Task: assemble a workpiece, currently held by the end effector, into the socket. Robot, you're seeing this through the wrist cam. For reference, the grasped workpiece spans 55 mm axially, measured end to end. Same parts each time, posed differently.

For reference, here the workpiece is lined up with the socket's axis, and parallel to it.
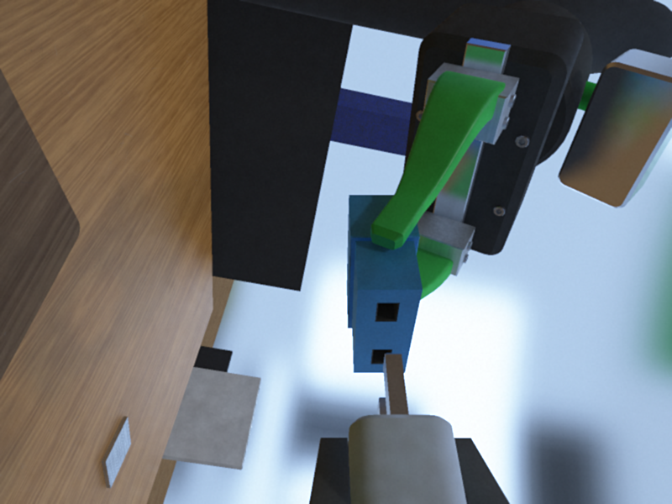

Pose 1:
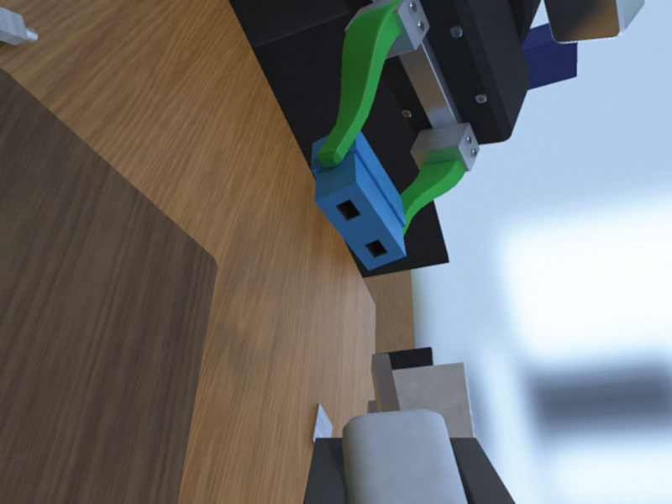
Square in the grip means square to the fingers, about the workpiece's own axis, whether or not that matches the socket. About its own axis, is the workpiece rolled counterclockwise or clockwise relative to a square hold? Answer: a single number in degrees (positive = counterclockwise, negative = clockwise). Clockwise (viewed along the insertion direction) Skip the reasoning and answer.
0
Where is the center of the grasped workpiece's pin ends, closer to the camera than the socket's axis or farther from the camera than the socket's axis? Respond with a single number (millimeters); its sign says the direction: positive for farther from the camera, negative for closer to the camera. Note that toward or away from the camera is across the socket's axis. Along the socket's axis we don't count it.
-2.4
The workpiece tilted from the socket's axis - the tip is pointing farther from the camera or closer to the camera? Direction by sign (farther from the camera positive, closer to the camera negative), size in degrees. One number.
2
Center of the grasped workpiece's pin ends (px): (376, 383)

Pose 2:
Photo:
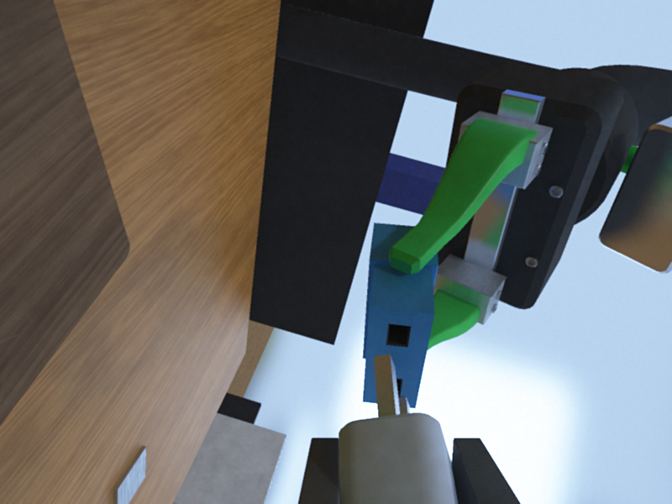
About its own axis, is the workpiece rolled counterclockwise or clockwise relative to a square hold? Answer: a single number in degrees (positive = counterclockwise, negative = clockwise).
16
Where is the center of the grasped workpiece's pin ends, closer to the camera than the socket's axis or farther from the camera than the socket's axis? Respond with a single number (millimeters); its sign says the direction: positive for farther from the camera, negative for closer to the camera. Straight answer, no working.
-2.6
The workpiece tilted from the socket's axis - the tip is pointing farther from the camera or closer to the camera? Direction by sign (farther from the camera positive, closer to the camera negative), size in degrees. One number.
-8
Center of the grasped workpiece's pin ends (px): (393, 381)

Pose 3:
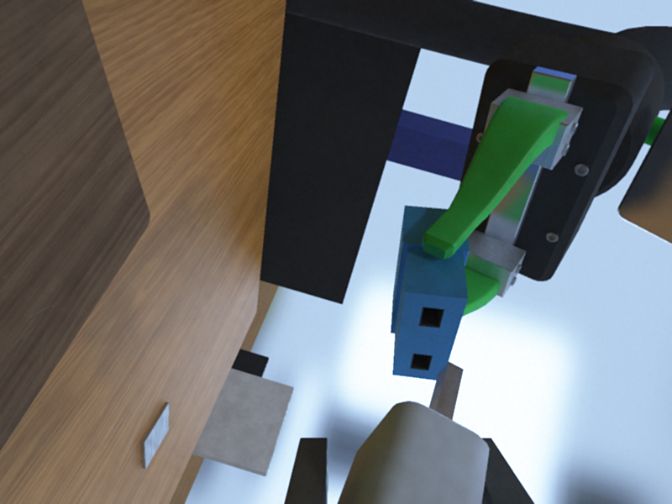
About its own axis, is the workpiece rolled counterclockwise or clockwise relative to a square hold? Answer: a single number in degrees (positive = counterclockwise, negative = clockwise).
-17
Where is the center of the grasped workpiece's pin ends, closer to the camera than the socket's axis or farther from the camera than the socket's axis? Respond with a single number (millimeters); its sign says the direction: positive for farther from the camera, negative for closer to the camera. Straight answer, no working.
-3.0
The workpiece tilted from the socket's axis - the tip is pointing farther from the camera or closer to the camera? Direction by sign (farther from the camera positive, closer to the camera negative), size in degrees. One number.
6
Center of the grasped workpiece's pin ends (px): (432, 391)

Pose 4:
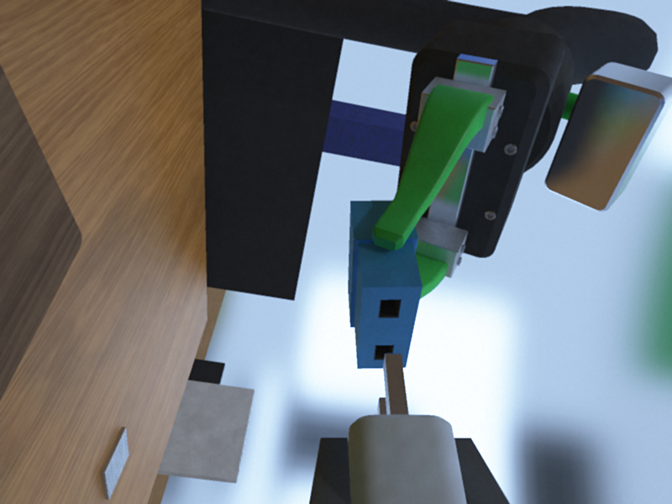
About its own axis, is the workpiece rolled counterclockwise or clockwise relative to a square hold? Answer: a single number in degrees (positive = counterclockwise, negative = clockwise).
0
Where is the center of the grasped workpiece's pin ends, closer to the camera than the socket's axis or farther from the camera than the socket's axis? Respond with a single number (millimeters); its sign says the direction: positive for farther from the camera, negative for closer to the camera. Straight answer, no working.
-6.0
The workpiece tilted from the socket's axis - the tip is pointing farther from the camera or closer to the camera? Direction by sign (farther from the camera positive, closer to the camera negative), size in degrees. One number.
-1
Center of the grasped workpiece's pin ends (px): (388, 381)

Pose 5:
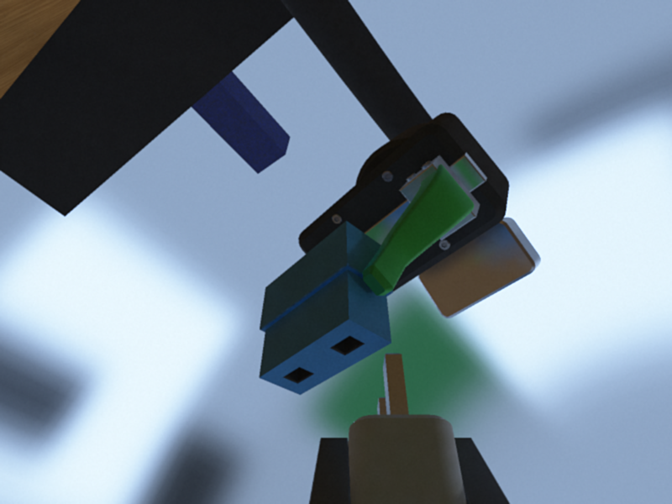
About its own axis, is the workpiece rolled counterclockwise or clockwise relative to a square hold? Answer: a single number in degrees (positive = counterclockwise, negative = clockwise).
0
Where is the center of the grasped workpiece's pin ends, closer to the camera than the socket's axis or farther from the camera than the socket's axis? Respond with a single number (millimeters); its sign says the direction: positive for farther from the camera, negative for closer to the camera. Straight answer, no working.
-8.3
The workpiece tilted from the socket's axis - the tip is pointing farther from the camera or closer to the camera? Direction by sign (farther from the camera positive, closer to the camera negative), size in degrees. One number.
0
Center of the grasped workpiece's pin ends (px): (388, 381)

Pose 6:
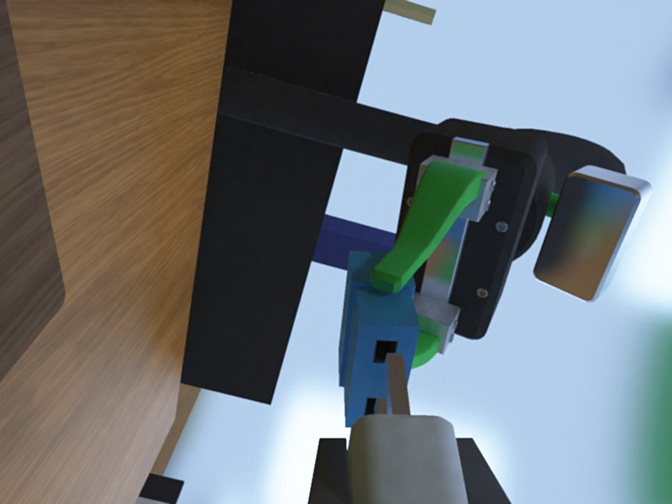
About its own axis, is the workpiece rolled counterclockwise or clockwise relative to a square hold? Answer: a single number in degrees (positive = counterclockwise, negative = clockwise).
-3
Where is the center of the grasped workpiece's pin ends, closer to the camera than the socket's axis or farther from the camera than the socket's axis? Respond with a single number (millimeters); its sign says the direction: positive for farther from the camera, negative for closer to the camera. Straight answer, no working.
-8.2
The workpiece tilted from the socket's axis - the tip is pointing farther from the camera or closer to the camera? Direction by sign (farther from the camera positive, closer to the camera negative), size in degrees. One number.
-15
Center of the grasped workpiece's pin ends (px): (387, 381)

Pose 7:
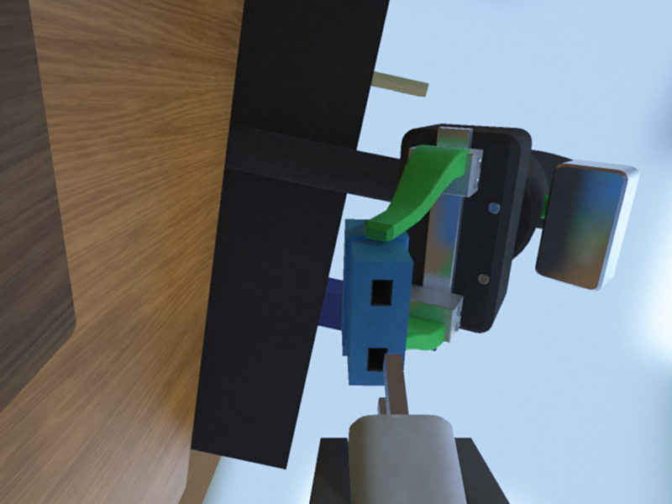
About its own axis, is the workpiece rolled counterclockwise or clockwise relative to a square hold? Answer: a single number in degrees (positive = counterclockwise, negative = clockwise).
0
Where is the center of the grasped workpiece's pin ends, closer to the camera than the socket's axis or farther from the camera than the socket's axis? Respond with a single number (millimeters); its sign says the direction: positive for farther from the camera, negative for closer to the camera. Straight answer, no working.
7.2
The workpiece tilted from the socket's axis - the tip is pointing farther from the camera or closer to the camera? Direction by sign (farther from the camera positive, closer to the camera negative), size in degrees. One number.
-24
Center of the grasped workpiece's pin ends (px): (388, 381)
